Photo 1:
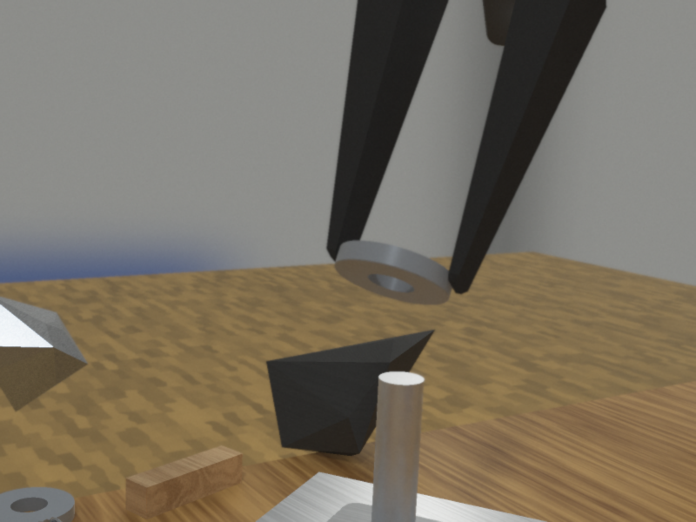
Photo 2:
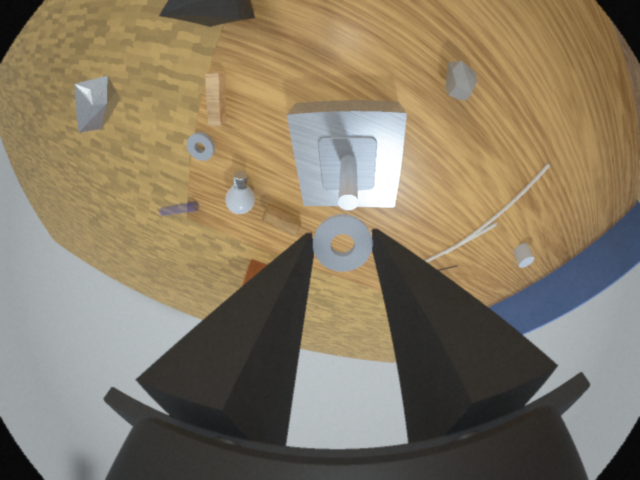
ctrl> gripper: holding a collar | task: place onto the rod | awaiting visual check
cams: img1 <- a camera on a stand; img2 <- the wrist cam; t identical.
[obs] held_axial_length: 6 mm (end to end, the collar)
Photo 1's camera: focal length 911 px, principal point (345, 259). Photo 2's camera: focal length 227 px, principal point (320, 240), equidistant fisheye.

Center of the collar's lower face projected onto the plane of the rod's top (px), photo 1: (385, 381)
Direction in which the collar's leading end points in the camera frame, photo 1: [-0.29, 0.92, -0.27]
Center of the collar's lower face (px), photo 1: (390, 283)
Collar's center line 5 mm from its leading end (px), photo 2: (342, 244)
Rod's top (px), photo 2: (348, 202)
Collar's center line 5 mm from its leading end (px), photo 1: (395, 268)
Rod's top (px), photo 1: (401, 378)
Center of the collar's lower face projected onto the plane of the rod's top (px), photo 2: (344, 208)
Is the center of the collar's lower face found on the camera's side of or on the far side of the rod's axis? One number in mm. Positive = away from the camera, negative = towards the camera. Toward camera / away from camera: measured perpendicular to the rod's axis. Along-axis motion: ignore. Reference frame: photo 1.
-4.5
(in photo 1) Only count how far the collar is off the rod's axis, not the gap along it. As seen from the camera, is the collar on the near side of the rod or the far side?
near
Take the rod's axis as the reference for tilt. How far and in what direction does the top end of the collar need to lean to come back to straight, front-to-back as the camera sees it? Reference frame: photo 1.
26° toward the camera
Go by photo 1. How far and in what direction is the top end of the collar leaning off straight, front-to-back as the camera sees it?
26° away from the camera
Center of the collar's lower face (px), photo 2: (342, 241)
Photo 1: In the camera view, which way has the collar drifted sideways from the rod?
To the left
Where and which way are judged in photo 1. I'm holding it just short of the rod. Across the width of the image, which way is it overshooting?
To the left.
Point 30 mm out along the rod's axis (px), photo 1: (406, 287)
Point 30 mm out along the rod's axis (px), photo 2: (347, 233)
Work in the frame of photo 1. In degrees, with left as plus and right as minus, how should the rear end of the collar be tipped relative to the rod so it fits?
+13°
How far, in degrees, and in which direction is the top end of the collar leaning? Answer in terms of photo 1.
13° to the right
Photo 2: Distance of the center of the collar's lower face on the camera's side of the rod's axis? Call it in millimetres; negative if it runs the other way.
-6.0
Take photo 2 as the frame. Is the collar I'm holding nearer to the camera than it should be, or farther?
It's farther than it should be.
